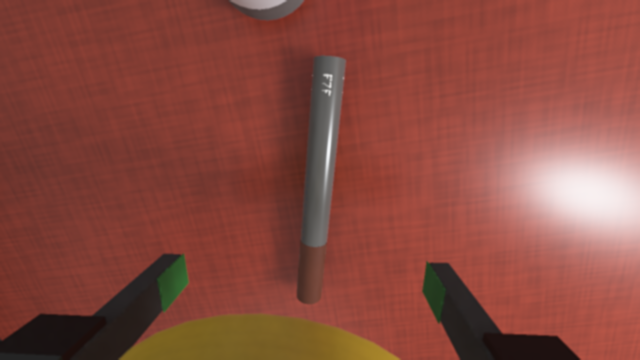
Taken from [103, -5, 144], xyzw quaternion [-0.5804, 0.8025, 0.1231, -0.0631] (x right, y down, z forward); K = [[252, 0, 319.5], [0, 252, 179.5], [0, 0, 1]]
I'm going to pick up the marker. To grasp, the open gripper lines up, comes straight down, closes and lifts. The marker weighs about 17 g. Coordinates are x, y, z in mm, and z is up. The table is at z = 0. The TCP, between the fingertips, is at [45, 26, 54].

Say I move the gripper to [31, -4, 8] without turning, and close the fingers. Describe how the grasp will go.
It's held firmly, and lifts cleanly.

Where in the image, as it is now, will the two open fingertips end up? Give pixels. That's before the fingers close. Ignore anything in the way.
[283, 227] and [451, 232]

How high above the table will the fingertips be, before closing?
8 mm
